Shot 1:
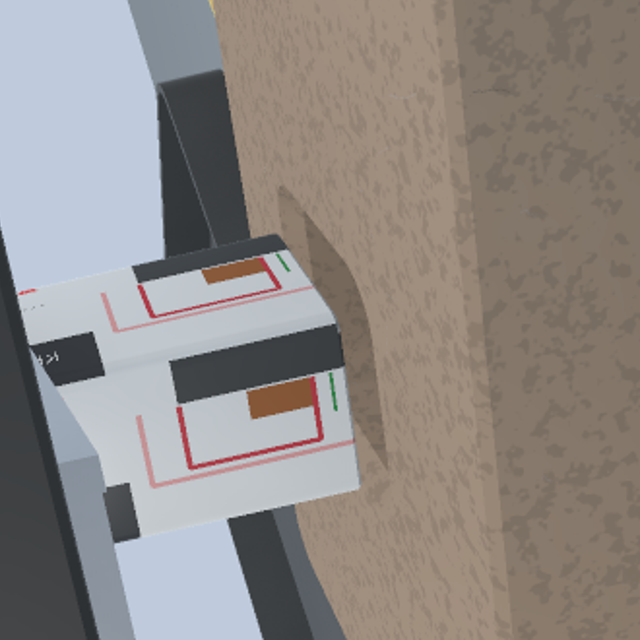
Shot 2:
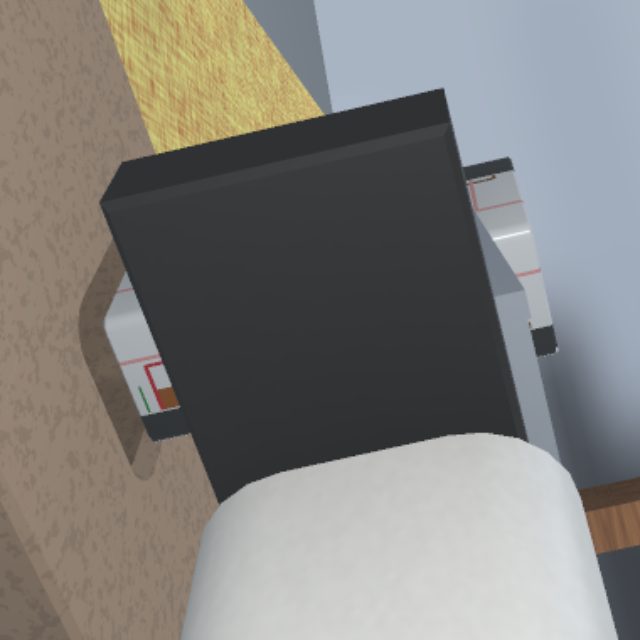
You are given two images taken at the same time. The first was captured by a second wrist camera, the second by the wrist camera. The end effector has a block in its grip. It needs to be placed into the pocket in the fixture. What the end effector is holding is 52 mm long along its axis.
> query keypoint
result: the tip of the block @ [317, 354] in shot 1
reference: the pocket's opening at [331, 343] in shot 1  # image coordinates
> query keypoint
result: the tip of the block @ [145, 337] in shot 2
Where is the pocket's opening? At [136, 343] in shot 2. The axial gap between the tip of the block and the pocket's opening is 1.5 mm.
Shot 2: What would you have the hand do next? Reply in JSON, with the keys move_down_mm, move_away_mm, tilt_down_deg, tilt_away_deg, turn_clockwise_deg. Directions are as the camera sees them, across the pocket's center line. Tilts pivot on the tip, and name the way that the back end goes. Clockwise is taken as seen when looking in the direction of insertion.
{"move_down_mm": 0.5, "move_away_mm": 0.6, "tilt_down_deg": 0, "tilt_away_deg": 0, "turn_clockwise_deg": 0}

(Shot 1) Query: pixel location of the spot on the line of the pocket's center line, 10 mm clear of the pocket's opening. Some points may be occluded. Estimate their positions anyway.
[229, 366]

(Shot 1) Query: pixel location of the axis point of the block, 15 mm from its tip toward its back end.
[166, 389]

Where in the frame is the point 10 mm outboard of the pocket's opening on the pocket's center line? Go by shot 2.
[210, 326]

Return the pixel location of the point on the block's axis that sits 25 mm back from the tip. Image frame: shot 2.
[331, 295]

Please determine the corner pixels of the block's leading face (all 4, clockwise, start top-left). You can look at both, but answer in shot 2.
[139, 236], [182, 348], [152, 447], [100, 323]

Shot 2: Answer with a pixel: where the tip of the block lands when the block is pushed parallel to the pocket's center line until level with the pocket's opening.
[134, 339]

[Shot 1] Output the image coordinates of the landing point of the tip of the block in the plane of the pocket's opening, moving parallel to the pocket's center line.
[332, 351]
